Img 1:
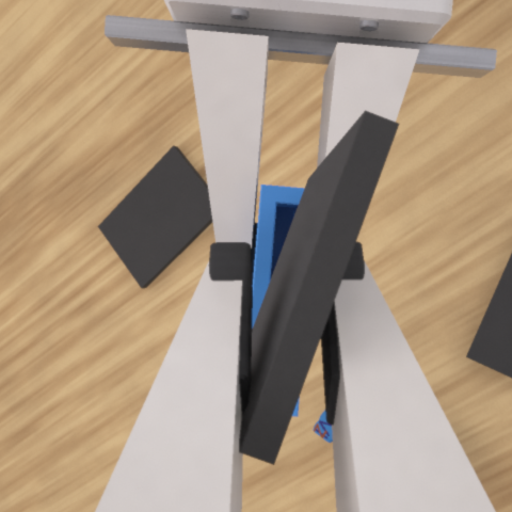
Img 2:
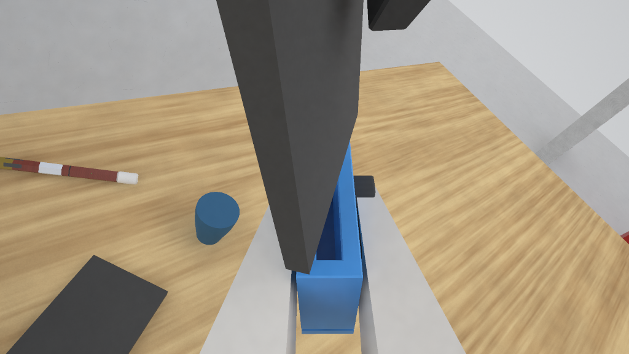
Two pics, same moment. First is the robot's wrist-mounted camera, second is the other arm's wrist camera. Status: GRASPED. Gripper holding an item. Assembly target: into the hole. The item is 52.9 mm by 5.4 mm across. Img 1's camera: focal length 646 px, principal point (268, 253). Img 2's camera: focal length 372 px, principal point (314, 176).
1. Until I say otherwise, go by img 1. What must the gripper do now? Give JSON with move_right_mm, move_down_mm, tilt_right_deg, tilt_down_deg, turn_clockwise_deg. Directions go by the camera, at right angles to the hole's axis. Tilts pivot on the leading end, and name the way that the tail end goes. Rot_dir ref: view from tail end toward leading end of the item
{"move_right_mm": -0.7, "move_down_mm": 7.6, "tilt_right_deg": -3, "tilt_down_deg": 4, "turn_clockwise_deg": -16}
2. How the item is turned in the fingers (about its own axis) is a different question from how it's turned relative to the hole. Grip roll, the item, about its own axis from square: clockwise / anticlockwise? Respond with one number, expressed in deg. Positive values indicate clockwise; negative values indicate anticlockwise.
21
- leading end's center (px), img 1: (282, 276)
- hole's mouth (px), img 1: (279, 301)
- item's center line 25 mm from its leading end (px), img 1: (290, 278)
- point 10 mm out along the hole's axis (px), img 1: (280, 306)
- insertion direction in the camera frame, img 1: [0.00, -0.05, 1.00]
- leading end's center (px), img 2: (327, 179)
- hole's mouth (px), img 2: (326, 177)
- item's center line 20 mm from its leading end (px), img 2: (325, 123)
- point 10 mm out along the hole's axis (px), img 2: (327, 151)
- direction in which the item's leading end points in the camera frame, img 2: [0.05, 0.63, 0.78]
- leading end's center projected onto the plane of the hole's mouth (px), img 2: (327, 197)
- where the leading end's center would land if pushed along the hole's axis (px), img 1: (282, 274)
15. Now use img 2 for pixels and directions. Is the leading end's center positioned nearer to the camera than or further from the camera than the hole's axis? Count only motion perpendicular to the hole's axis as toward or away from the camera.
nearer
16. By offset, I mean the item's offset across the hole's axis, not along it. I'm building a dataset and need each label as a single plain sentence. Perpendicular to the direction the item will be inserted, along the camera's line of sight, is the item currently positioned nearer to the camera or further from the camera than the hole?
It is positioned nearer to the camera.
